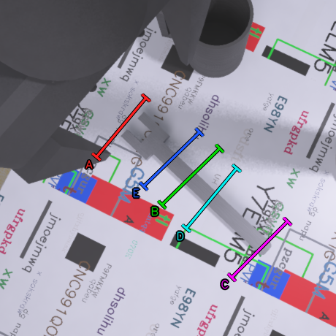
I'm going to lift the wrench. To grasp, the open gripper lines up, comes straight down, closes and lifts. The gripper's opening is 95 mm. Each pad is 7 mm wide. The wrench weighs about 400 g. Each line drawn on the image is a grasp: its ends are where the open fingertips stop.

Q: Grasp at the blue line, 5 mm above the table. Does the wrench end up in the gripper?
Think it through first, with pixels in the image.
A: Open fingertips: [143, 186] and [199, 132]
Way in: clear.
The fingers overlap it by 6 mm from their tips.
Width at the pads: 18 mm
Once gripped, the pads press on it head-on.
Weight: about 400 g
Center of mass: [193, 180], 37 mm horizontally from the middle of where it's gripped
The pads can hold that.
Answer: Yes
